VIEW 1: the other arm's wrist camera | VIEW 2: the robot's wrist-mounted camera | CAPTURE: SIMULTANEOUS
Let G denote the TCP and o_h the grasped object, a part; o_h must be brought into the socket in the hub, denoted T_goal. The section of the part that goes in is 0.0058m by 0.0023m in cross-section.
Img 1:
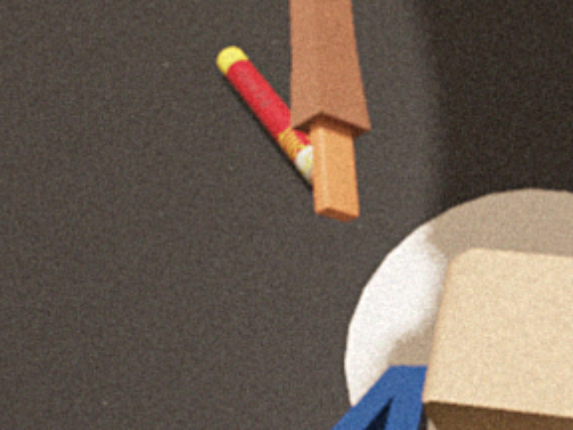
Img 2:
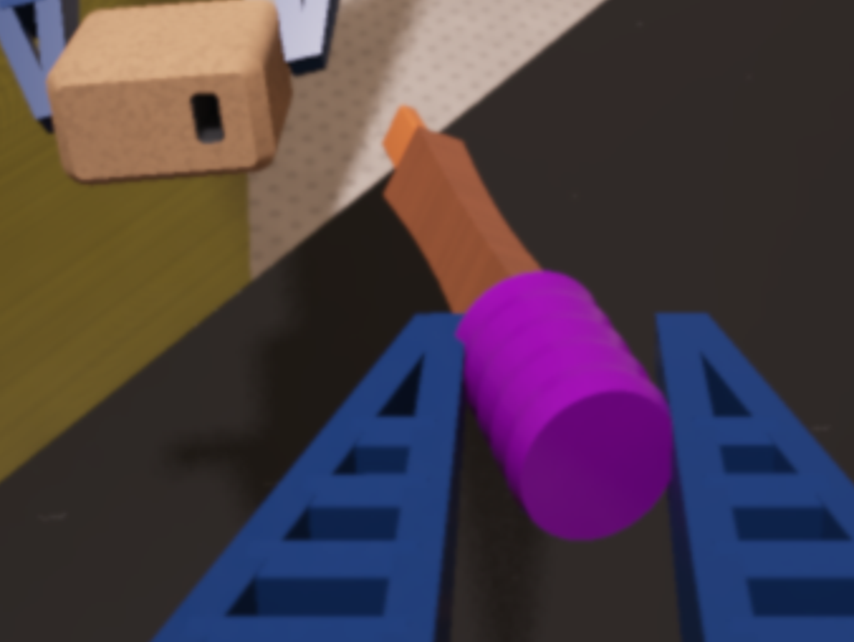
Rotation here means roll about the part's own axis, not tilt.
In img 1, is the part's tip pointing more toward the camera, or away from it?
toward

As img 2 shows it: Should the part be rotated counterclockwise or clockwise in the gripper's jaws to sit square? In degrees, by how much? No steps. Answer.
counterclockwise, 28 degrees

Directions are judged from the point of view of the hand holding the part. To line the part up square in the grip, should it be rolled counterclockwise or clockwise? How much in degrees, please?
counterclockwise, 28 degrees
